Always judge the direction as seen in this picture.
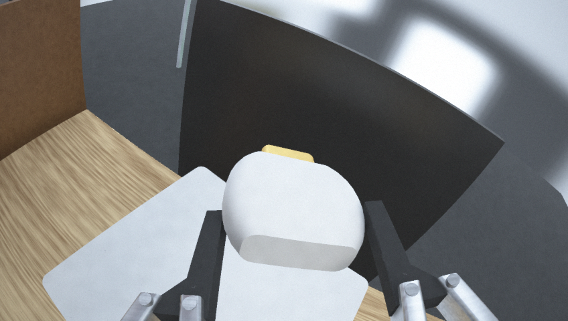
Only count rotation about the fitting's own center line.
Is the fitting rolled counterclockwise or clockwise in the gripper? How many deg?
19 degrees clockwise
